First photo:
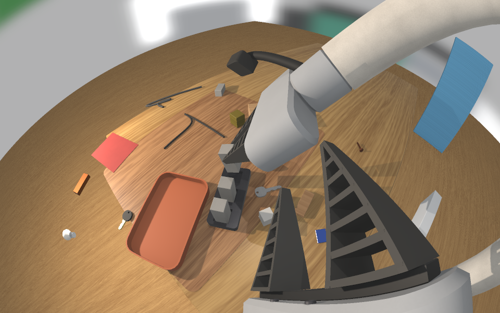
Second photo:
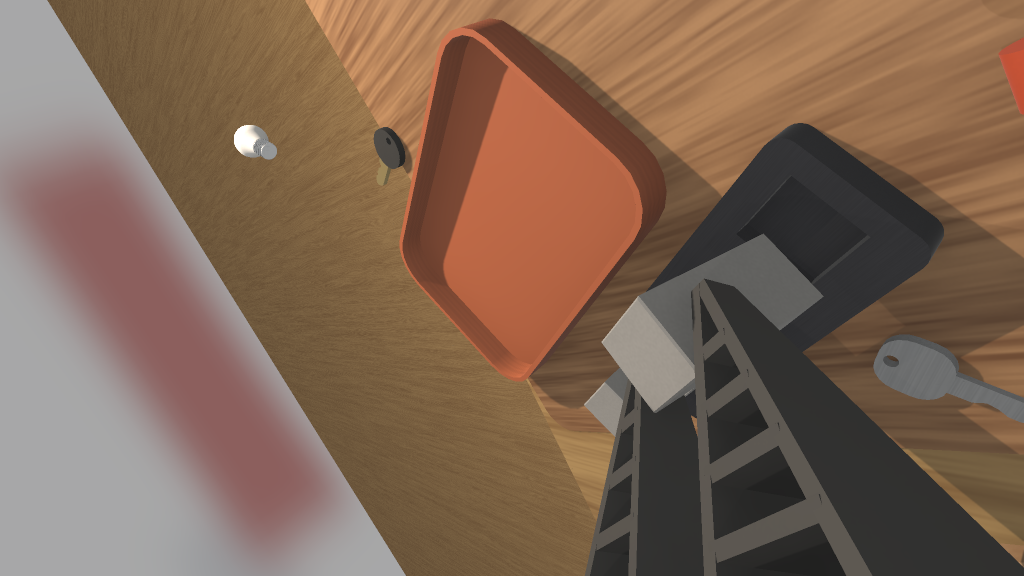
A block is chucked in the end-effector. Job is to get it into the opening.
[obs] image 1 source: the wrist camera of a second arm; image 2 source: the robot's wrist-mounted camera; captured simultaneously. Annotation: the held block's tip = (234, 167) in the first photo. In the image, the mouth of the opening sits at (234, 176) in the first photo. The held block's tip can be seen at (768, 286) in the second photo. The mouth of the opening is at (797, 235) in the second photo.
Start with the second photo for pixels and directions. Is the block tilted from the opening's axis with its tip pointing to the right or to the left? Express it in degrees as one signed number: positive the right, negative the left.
+11

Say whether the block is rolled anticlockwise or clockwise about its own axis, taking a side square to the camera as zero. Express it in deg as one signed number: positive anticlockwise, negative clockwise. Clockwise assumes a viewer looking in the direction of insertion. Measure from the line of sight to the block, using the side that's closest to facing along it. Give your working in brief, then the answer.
Across its tip, its midline runs from (742, 258) to (795, 316)
Square to the camera, that would run from (746, 255) to (790, 318)
So it's rolled about 9° anticlockwise
=> +9

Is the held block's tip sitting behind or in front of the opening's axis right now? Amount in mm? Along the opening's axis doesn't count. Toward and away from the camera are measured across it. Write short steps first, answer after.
The second photo: tip at (768, 286), opening at (797, 235)
The first photo: tip at (234, 167), opening at (234, 176)
Let g be the gap along the axis, d the offset away from the second photo's camera, and s the offset to the right in the second photo
s ≈ 3.2 mm
In the second photo it looks 13.6 mm out along the axis: 0.55 g + 0.83 d - 0.01 s = 13.6
In the first photo it looks 13.3 mm out along the axis: 0.58 g - 0.78 d - 0.25 s = 13.3
Solving: g = 24.5 mm, d = 0.2 mm
=> behind, 0.2 mm

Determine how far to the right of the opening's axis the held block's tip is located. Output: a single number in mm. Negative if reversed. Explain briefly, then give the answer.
Tip at (768, 286), opening at (797, 235)
Gap along the axis ≈ 24.7 mm
Pushed straight in, it lands at (807, 242)
Its miss has a component of 12.3 px to the right
Scale that way ≈ 3.88 px/mm
Offset = 12.3 / 3.88 = 3.2 mm
=> +3.2

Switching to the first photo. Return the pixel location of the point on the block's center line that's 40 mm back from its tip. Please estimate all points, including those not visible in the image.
(226, 150)

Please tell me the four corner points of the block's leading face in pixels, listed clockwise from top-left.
(230, 163), (241, 163), (238, 172), (227, 172)

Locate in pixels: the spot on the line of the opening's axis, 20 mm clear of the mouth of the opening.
(233, 169)

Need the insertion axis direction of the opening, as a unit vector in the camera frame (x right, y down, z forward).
[0.04, 0.64, 0.77]

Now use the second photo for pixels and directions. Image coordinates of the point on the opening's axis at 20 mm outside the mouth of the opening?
(765, 269)

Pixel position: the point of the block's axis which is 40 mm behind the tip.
(659, 349)

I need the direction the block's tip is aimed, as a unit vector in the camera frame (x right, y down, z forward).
[0.80, -0.34, 0.49]

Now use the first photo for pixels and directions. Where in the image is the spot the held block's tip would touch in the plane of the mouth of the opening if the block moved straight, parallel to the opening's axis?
(236, 176)

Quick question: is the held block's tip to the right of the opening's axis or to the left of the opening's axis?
right
